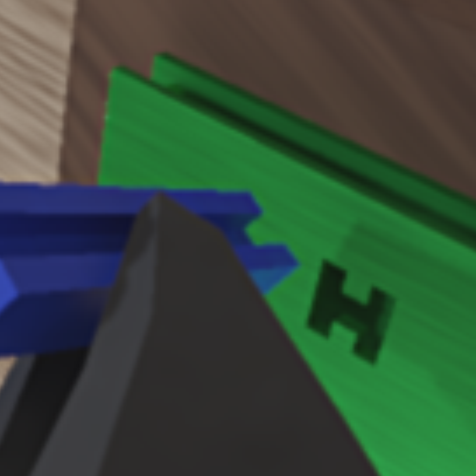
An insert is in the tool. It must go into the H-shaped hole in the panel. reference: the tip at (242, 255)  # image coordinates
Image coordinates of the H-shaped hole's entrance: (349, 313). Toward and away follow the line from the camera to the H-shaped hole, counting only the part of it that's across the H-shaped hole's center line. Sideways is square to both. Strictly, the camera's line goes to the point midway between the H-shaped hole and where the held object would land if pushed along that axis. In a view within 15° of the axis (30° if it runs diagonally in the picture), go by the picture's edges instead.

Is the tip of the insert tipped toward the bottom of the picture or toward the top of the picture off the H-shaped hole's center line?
down
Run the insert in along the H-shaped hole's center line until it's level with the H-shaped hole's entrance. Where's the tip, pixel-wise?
(313, 213)
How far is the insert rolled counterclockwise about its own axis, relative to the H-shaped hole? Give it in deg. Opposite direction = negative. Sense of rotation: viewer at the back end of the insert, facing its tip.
-27
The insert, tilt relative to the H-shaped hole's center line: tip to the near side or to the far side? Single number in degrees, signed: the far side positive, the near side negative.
18
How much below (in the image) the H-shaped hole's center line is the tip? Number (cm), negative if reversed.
-1.39
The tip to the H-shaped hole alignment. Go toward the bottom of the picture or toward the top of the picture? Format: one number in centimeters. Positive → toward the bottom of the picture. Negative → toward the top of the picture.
1.39
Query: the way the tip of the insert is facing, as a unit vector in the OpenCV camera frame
[0.52, 0.12, 0.85]
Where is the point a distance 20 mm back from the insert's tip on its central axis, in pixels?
(147, 263)
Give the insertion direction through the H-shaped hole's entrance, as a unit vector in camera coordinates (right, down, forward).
[0.63, -0.22, 0.75]
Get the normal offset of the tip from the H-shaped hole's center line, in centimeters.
1.47
